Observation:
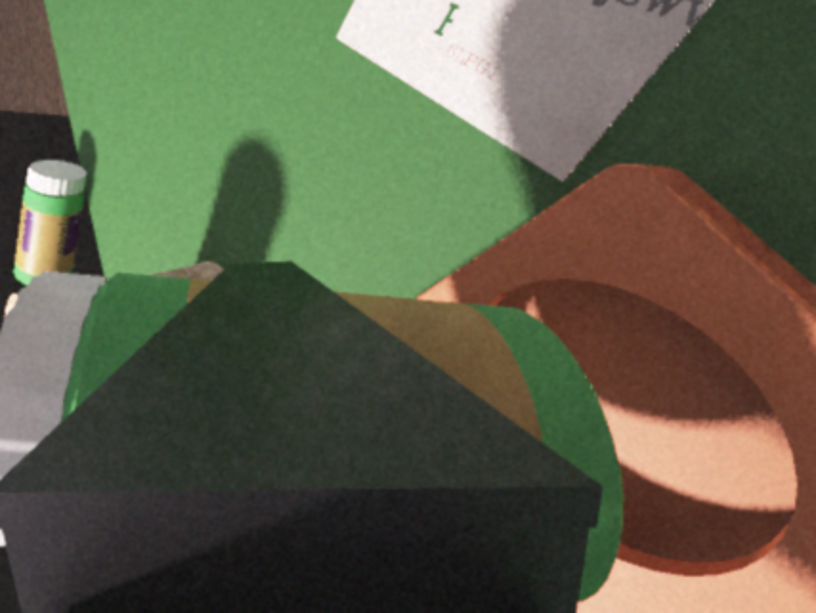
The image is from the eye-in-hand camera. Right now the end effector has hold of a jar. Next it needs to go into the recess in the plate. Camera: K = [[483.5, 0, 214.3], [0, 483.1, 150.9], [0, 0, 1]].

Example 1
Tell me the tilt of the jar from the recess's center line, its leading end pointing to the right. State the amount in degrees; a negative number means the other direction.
34
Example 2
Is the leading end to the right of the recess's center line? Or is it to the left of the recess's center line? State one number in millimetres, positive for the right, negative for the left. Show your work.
Leading end at (527, 436), recess at (592, 413)
Gap along the axis ≈ 15.4 mm
Pushed straight in, it lands at (563, 413)
Its miss has a component of 31.4 px to the left
Scale that way ≈ 6.41 px/mm
Offset = 31.4 / 6.41 = 4.9 mm
So: -4.9
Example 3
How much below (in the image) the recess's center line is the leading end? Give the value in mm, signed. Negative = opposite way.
1.9
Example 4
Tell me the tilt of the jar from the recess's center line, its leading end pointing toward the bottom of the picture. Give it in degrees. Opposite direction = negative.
5
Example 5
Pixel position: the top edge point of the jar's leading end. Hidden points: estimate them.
(533, 322)
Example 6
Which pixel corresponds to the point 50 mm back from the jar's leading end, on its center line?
(252, 412)
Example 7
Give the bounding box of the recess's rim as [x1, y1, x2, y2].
[463, 279, 795, 576]
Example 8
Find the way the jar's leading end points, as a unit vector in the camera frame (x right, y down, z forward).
[1.00, 0.09, 0.01]
